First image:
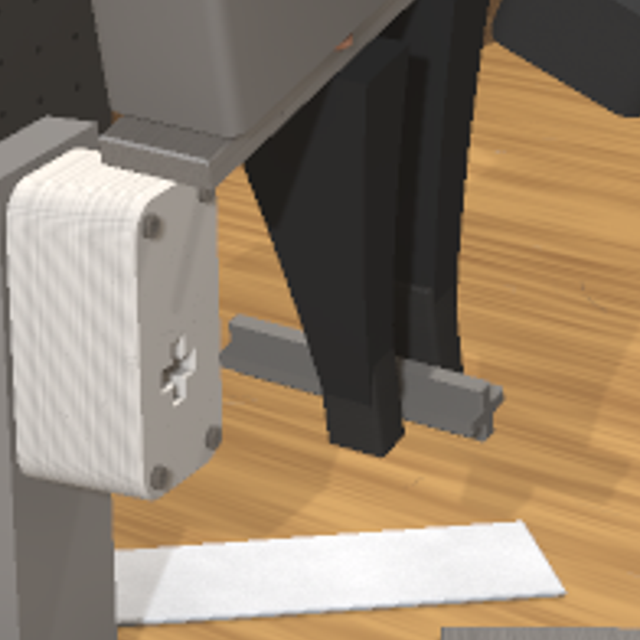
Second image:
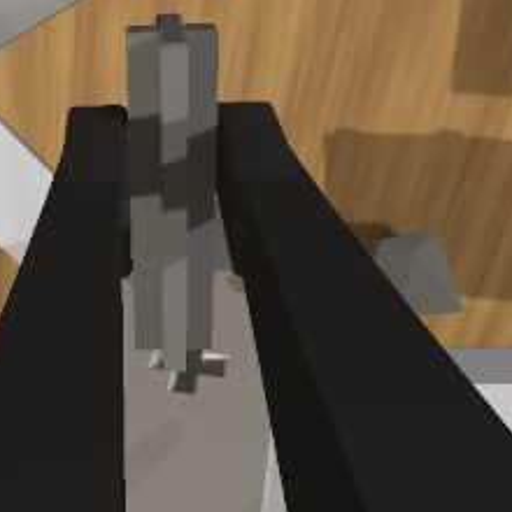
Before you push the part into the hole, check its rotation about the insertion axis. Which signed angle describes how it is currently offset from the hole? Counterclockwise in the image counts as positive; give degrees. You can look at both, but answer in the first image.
+16°
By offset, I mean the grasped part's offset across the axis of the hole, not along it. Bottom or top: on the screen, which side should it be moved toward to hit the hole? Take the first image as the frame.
bottom
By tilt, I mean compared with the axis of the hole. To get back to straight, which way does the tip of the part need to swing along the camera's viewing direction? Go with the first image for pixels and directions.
Toward the camera
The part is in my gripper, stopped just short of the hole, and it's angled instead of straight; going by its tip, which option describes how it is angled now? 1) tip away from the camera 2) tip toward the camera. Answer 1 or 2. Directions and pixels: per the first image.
1
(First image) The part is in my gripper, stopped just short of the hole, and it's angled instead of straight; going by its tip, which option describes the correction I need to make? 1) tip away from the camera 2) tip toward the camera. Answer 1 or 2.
2
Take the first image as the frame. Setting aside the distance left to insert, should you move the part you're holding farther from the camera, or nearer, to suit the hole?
Farther
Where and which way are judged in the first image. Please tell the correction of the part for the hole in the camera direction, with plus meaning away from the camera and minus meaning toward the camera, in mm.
+3.6 mm
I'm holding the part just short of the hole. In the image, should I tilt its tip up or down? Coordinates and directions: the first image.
Down
